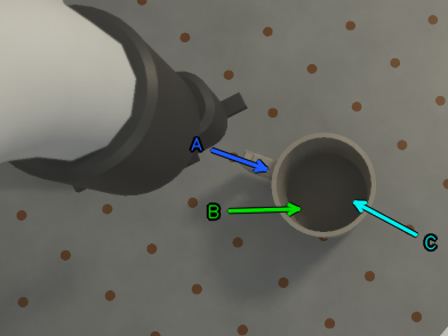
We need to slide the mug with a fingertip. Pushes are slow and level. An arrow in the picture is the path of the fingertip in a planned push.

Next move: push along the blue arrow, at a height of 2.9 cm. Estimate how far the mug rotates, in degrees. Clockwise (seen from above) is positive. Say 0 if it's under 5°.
0
